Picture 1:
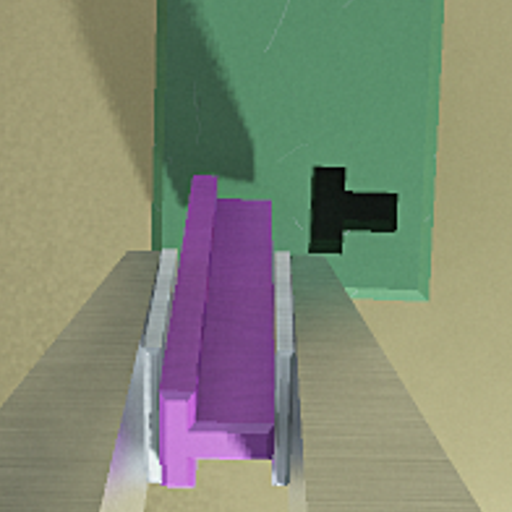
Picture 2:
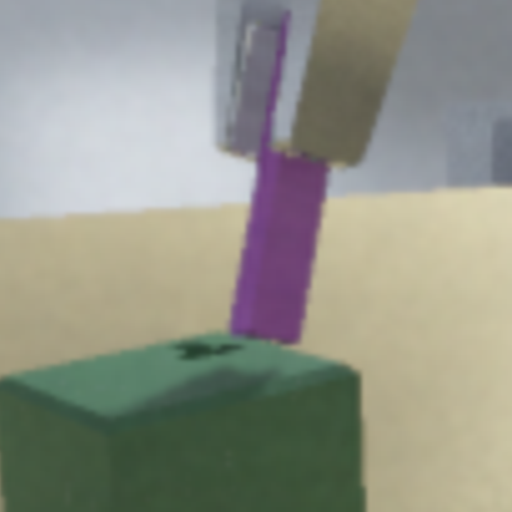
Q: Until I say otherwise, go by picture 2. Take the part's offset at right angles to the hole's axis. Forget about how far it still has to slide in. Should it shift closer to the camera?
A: No
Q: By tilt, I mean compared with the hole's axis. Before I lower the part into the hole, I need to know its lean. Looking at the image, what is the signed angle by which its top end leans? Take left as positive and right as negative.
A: -13.6°
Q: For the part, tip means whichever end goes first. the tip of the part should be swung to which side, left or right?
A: right
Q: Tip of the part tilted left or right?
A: Left
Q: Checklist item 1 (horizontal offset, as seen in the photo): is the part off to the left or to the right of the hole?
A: Right
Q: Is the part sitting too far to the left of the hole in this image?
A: No
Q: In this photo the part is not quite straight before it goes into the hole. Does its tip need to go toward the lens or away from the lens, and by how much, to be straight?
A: Away from the lens, 15.1°
